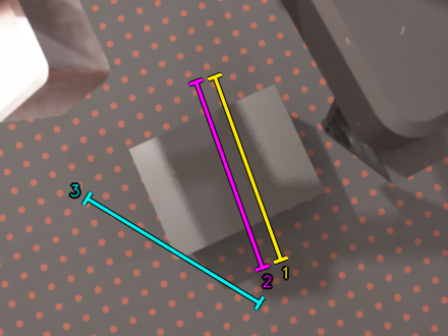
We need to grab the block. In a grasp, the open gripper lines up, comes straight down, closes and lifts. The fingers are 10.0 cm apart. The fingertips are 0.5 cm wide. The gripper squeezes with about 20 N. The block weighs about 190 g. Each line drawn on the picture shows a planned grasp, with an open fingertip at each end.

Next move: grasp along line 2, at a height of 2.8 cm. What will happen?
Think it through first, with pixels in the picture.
Open fingertips: (196, 82) and (262, 267)
Way in: clear.
The fingers overlap it by 2.2 cm from their tips.
Width at the pads: 5.6 cm
Once gripped, the pads press on it about 5° from head-on.
Weight: about 190 g
Center of mass: (229, 174), 0.2 cm horizontally from the middle of where it's gripped
The pads can hold that.
Answer: It's held firmly, and lifts cleanly.
